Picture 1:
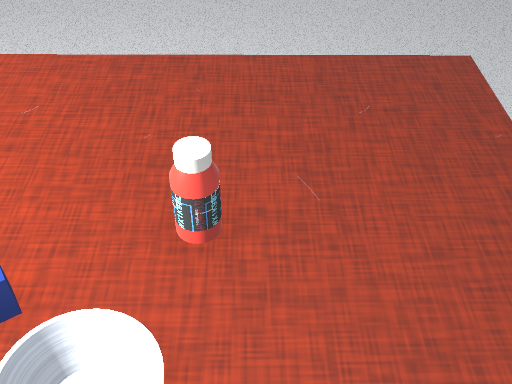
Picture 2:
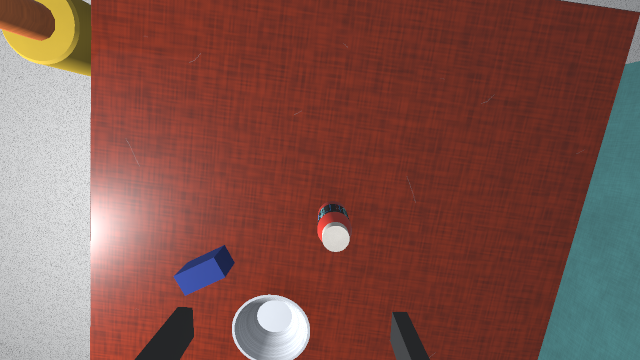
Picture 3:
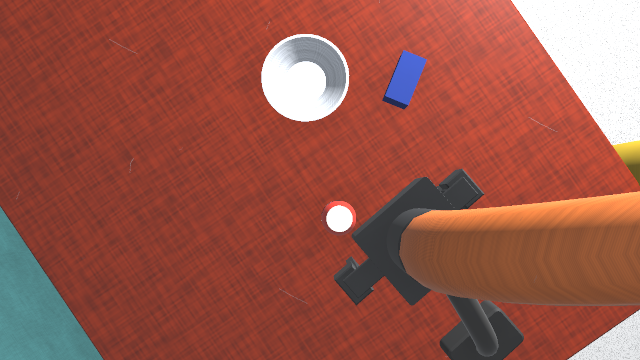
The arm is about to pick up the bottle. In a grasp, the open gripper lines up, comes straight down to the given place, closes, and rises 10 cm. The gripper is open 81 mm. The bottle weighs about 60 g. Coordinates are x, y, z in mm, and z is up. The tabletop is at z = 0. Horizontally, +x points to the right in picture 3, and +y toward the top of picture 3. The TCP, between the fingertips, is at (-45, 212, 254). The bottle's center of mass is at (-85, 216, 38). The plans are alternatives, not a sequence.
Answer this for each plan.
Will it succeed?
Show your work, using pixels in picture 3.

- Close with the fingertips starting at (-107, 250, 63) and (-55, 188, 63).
Open fingertips: (319, 186) and (367, 243)
Their height above the table: 63 mm
Way in: clear.
The fingers overlap it by 22 mm from their tips.
Width at the pads: 32 mm
Once gripped, the pads press on it about 25° from head-on.
Weight: about 60 g
Center of mass: (338, 217), 6 mm horizontally from the middle of where it's gripped
The pads can hold that.
Answer: Yes

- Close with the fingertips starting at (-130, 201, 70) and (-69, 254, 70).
Open fingertips: (297, 231) and (353, 183)
Their height above the table: 70 mm
Way in: clear.
The fingers overlap it by 15 mm from their tips.
They only catch its edge, so the first finger pushes it aside.
Answer: No

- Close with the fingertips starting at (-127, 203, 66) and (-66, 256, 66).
Open fingertips: (300, 230) and (356, 181)
Their height above the table: 66 mm
Way in: clear.
The fingers overlap it by 18 mm from their tips.
They meet a corner or a slope.
That's too steep for friction to hold.
Answer: No

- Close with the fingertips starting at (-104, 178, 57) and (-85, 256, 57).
Open fingertips: (322, 252) and (338, 181)
Their height above the table: 57 mm
Way in: clear.
The fingers overlap it by 28 mm from their tips.
Width at the pads: 37 mm
Once gripped, the pads press on it about 5° from head-on.
Weight: about 60 g
Center of mass: (338, 217), 9 mm horizontally from the middle of where it's gripped
The pads can hold that.
Answer: Yes

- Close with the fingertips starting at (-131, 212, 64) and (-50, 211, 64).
Open fingertips: (296, 221) and (370, 223)
Their height above the table: 64 mm
Way in: clear.
The fingers overlap it by 20 mm from their tips.
Width at the pads: 31 mm
Once gripped, the pads press on it about 25° from head-on.
Weight: about 60 g
Center of mass: (338, 217), 5 mm horizontally from the middle of where it's gripped
The pads can hold that.
Answer: Yes

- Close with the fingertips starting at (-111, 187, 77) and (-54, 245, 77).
Open fingertips: (315, 245) and (368, 191)
Their height above the table: 77 mm
Way in: clear.
The fingers overlap it by 7 mm from their tips.
Width at the pads: 27 mm
Once gripped, the pads press on it head-on.
Weight: about 60 g
Center of mass: (338, 217), 2 mm horizontally from the middle of where it's gripped
The pads can hold that.
Answer: Yes
